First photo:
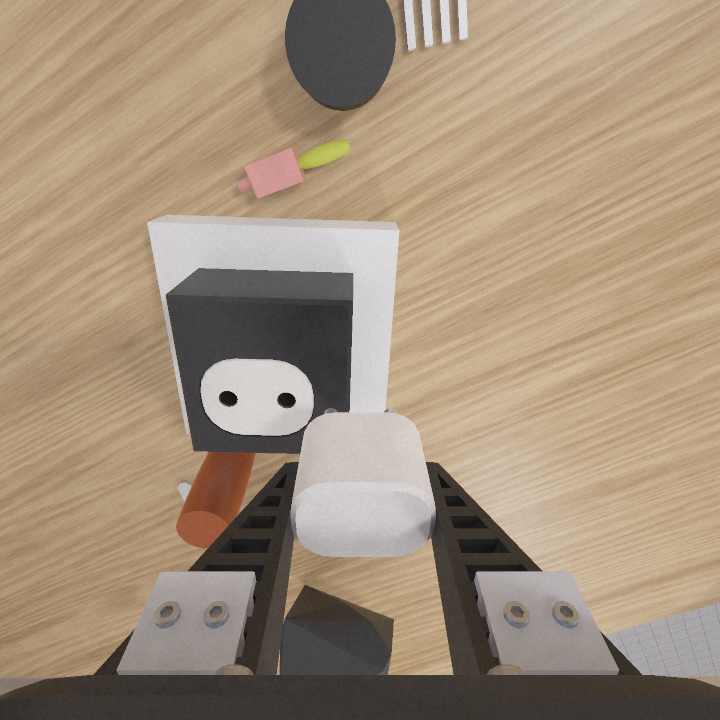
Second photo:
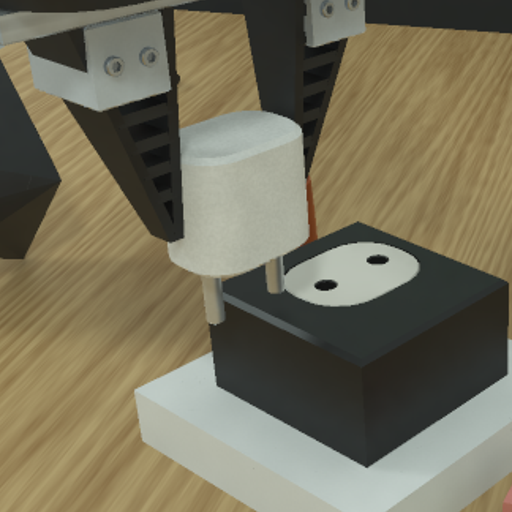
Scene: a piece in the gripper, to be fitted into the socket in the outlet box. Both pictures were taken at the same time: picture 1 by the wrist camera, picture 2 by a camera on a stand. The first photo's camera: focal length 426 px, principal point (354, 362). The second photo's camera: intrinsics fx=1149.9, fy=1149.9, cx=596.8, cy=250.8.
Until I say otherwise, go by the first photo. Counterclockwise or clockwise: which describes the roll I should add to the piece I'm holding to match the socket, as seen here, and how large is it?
Clockwise, 2°.
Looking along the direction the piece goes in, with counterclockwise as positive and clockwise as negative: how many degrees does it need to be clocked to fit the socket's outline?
-2°
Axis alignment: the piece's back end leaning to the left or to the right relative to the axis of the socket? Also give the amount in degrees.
0°
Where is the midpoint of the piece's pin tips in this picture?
(360, 412)
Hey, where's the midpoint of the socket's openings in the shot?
(257, 399)
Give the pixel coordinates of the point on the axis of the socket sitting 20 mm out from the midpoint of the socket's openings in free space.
(243, 437)
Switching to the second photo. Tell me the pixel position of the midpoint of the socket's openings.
(352, 272)
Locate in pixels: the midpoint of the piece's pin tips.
(247, 305)
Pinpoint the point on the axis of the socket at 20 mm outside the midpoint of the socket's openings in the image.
(348, 205)
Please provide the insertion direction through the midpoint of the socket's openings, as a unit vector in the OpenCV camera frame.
[-0.05, 0.89, 0.45]
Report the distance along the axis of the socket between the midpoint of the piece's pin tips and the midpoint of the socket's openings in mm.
3.9 mm
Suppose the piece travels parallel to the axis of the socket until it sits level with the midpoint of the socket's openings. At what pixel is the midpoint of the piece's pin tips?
(248, 319)
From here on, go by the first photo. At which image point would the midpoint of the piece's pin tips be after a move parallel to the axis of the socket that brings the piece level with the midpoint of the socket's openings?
(360, 406)
